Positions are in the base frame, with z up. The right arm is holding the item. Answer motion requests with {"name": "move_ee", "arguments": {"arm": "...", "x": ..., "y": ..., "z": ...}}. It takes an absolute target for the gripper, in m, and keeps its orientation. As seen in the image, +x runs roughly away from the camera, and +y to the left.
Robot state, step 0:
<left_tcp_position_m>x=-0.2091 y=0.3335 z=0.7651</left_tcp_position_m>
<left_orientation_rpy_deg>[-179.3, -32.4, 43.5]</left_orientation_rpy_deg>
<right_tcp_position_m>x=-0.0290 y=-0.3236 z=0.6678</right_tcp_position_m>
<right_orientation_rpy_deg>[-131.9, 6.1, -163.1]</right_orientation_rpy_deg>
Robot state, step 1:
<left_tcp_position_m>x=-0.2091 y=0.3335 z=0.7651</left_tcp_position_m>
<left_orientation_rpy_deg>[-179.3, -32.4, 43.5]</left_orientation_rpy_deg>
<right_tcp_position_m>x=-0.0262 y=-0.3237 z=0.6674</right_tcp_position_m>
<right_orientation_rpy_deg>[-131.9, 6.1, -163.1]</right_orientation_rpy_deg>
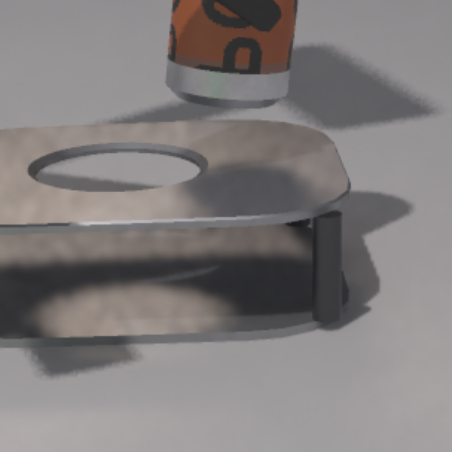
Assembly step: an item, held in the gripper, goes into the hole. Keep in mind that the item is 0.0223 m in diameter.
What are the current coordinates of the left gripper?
x=-0.2091 y=0.3335 z=0.7651
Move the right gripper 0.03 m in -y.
{"name": "move_ee", "arguments": {"arm": "right", "x": -0.0262, "y": -0.3537, "z": 0.6674}}
